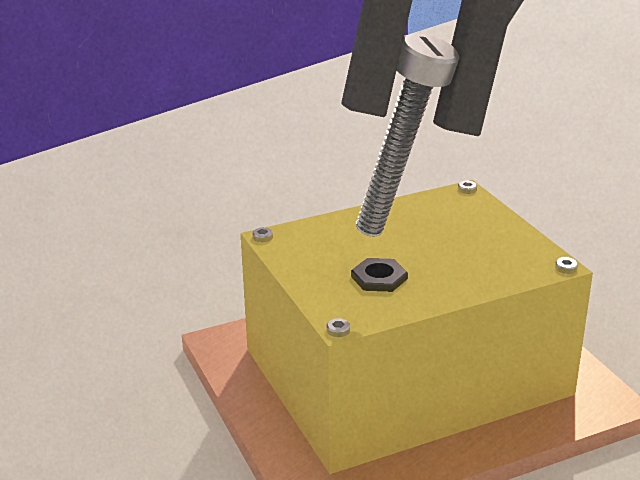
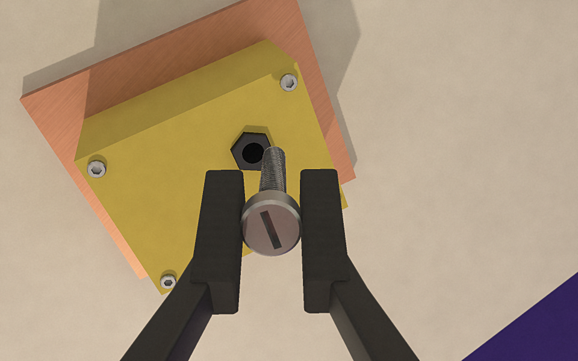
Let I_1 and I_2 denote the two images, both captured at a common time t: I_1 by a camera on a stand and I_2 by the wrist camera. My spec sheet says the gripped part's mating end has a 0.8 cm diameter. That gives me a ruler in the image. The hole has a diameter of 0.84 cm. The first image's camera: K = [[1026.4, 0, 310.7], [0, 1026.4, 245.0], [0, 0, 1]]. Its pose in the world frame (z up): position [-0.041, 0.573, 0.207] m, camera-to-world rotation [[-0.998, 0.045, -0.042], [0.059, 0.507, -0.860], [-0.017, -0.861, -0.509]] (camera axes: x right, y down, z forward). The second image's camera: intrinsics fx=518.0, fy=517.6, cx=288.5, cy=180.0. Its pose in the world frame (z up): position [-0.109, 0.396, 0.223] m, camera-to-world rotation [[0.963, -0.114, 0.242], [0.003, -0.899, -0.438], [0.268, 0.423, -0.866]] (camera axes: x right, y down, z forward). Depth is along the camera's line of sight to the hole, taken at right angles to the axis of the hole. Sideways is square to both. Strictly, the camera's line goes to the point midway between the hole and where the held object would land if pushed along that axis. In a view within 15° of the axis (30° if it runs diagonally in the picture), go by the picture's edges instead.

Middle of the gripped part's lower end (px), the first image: (368, 229)
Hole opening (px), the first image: (379, 270)
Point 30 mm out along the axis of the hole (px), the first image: (381, 178)
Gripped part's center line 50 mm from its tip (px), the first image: (423, 69)
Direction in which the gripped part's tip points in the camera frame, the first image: [-0.24, 0.80, 0.56]
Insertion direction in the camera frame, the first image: [0.02, 0.86, 0.51]
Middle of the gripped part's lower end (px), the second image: (274, 156)
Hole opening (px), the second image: (253, 153)
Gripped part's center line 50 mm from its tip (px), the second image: (271, 218)
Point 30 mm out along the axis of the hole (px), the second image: (272, 188)
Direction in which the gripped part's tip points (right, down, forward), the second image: [-0.01, -0.36, 0.93]
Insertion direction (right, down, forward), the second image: [-0.27, -0.42, 0.87]
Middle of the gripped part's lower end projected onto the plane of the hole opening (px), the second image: (262, 138)
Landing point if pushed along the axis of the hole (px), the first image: (368, 280)
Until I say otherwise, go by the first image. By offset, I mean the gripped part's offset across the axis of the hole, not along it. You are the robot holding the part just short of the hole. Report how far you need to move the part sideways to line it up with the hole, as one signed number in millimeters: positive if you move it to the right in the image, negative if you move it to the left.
+3 mm
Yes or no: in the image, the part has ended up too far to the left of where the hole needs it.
Yes
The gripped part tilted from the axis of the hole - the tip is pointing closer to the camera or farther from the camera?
Farther
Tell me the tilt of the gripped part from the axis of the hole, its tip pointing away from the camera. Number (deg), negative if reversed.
3.4
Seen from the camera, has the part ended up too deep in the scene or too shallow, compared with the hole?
Too shallow
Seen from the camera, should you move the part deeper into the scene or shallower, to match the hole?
Deeper
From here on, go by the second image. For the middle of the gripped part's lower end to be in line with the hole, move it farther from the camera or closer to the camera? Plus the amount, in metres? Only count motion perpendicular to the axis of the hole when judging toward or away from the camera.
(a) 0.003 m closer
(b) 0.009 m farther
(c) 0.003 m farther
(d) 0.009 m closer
c
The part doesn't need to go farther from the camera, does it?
Yes, it does.
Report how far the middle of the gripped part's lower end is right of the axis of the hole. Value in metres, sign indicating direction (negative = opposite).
0.006
